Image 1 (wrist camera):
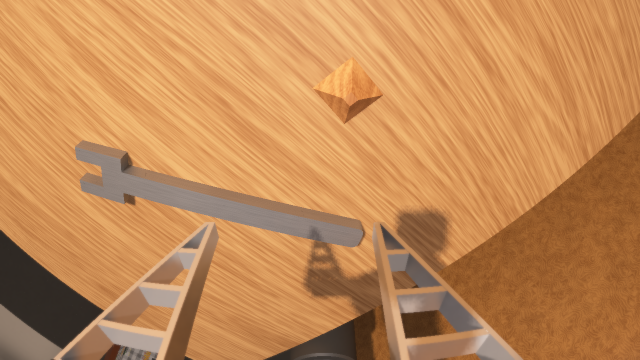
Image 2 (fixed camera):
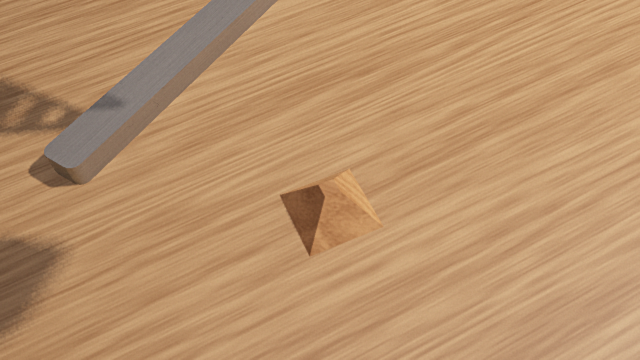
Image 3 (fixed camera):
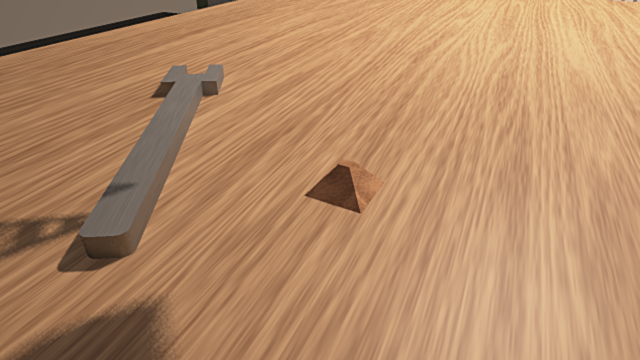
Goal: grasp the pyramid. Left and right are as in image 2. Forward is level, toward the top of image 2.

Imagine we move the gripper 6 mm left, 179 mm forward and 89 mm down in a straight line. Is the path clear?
Yes
